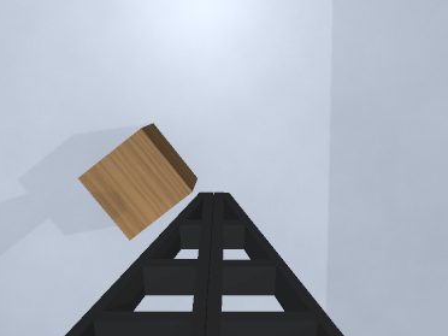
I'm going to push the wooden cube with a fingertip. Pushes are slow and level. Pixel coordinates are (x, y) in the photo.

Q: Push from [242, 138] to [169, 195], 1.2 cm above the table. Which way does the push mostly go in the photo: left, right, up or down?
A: left

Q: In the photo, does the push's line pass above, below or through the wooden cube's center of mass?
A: Below it

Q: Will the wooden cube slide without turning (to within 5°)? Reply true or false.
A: false
